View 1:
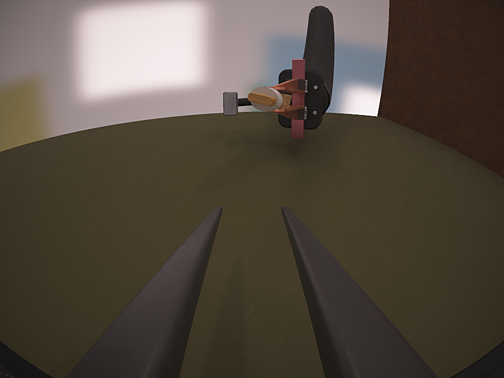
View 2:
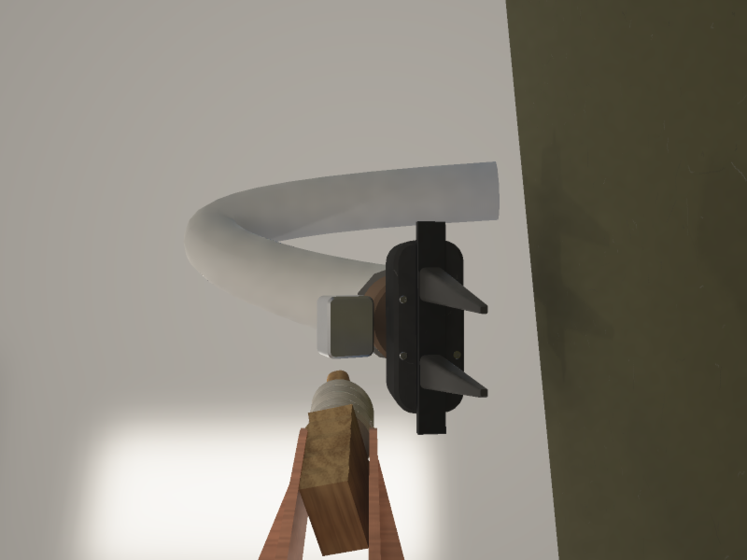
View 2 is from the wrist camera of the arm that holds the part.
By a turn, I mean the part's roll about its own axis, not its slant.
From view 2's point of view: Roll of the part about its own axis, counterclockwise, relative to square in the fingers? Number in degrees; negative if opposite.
13
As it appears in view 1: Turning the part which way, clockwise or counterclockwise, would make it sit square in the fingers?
Counterclockwise
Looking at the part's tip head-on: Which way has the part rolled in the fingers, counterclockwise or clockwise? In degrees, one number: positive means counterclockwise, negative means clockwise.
-13
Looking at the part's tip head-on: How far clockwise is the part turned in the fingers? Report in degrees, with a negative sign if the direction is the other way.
13
